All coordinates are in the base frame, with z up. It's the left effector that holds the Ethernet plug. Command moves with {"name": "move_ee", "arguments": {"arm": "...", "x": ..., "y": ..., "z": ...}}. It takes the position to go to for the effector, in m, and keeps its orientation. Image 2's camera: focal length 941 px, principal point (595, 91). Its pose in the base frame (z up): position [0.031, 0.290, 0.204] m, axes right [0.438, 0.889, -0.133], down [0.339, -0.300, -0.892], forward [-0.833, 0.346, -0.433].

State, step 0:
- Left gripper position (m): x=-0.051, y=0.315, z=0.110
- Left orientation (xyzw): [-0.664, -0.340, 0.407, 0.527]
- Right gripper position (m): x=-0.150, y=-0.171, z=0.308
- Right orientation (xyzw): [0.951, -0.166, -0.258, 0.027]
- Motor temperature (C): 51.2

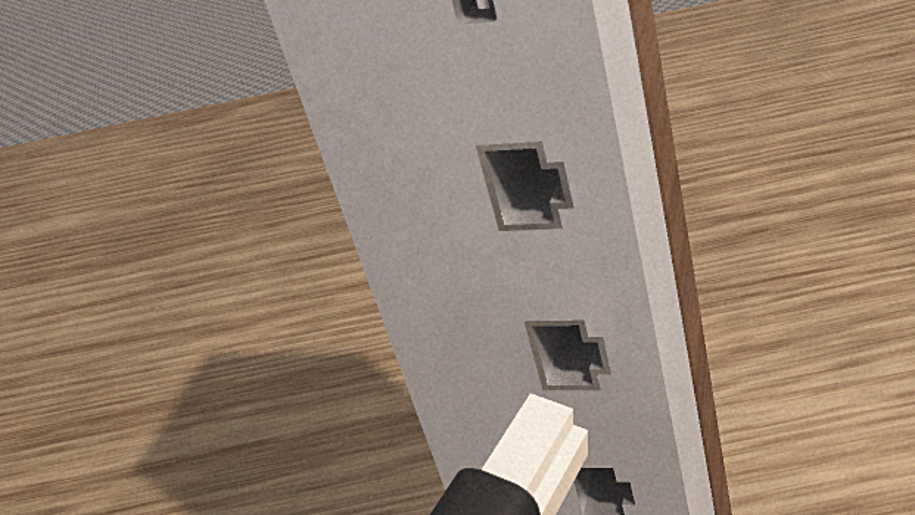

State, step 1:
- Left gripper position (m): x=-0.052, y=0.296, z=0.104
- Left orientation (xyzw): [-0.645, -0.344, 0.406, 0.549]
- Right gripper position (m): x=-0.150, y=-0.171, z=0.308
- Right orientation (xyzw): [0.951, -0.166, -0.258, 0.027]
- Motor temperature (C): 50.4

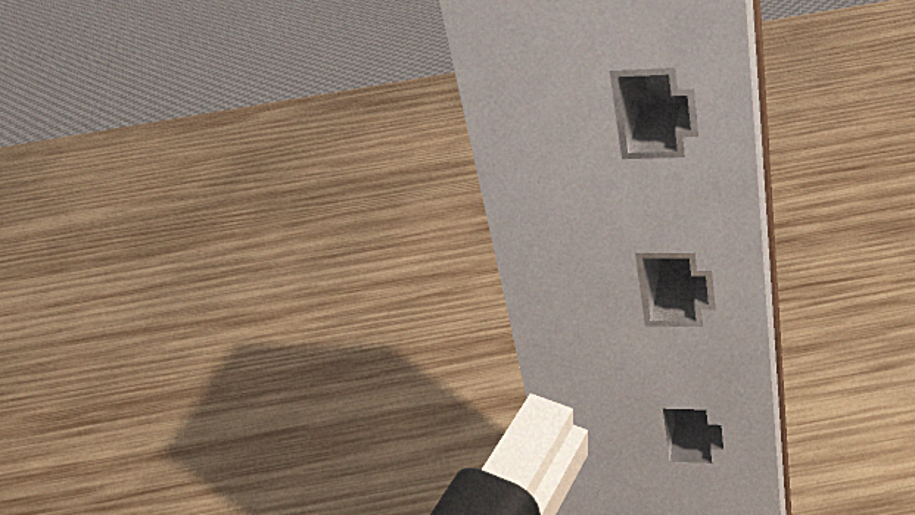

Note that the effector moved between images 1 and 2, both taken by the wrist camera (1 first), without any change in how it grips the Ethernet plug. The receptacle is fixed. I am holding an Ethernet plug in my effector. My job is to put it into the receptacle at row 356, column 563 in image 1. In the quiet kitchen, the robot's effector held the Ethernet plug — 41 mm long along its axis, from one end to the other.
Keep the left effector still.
{"name": "move_ee", "arguments": {"arm": "left", "x": -0.052, "y": 0.296, "z": 0.104}}

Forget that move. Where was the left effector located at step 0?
x=-0.051, y=0.315, z=0.110
